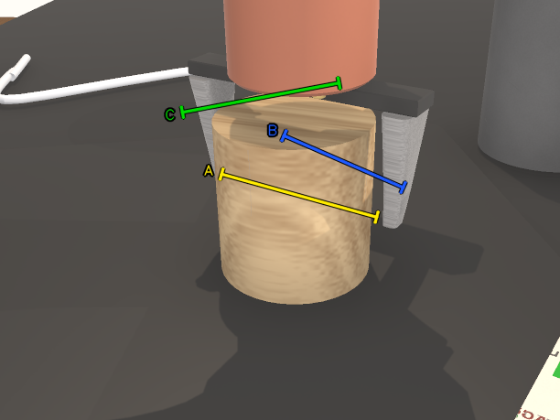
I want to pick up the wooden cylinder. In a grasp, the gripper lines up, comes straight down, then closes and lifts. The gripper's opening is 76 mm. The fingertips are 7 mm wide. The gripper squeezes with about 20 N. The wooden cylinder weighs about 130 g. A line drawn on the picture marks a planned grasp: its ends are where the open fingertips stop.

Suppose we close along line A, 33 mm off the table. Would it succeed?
Yes.
